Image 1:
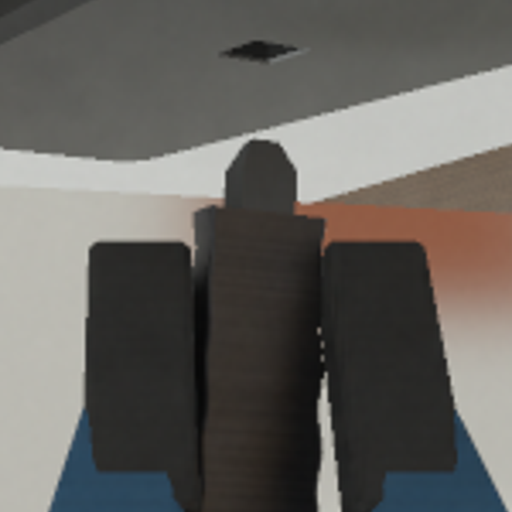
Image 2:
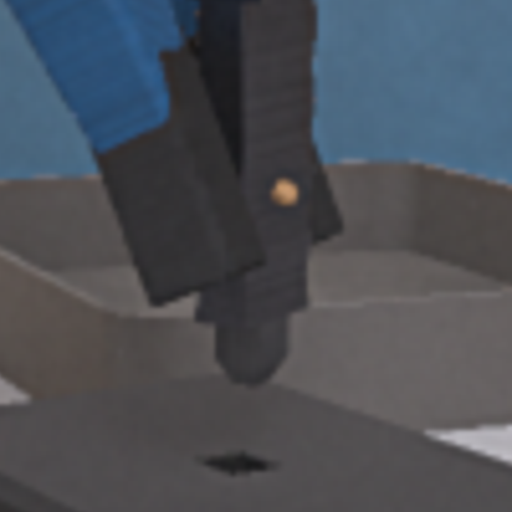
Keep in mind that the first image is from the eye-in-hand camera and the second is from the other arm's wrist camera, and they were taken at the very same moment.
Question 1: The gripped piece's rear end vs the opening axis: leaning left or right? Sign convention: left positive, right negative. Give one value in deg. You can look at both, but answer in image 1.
+4
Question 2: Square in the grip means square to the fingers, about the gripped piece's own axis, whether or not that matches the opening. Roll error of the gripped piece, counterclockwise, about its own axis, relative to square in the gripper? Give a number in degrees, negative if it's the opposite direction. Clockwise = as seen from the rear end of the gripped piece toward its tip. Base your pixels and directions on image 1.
-15
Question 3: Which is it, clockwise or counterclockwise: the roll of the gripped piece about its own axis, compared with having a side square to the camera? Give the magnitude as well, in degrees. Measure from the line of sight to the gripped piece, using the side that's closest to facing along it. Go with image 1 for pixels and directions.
Unclear from this view: somewhere between 31° clockwise and 2° clockwise. I'd look again from closer, or from another side.
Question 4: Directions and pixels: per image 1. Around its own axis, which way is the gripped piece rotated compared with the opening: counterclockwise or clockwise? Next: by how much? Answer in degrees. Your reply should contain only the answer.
counterclockwise, 17°
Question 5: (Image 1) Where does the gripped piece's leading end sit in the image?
(261, 142)
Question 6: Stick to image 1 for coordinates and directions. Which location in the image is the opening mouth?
(262, 52)
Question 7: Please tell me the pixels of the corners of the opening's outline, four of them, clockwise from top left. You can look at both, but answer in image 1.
(219, 54), (256, 41), (306, 50), (268, 62)
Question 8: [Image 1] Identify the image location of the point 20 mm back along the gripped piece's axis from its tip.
(254, 352)
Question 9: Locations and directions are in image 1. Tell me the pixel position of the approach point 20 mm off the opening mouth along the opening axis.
(268, 253)
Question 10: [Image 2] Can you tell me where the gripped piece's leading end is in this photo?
(251, 381)
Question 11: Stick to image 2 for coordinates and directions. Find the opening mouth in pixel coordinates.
(238, 463)
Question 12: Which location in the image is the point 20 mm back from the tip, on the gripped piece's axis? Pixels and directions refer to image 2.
(254, 188)
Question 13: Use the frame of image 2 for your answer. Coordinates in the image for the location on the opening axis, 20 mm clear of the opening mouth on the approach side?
(247, 275)
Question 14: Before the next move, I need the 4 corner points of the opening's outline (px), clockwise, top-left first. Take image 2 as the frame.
(197, 460), (245, 452), (280, 466), (231, 474)
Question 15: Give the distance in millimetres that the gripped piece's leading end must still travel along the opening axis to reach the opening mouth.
9.1 mm
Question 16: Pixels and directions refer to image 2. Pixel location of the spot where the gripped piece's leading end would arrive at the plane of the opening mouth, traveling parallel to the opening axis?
(247, 465)
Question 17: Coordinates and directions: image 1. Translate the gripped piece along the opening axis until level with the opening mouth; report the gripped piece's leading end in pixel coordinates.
(259, 55)
